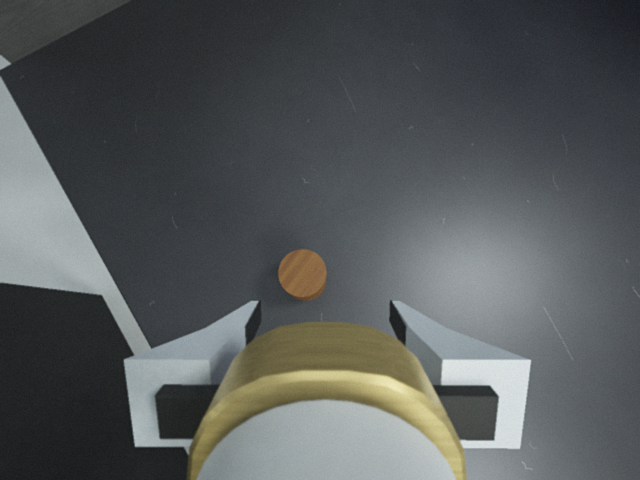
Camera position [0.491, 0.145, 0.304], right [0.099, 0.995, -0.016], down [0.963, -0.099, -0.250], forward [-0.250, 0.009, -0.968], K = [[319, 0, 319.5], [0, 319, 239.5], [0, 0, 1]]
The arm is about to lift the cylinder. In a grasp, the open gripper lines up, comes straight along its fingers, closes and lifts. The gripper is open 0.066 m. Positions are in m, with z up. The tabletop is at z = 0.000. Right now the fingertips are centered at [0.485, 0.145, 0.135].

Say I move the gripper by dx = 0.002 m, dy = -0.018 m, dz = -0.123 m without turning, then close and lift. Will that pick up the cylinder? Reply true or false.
false
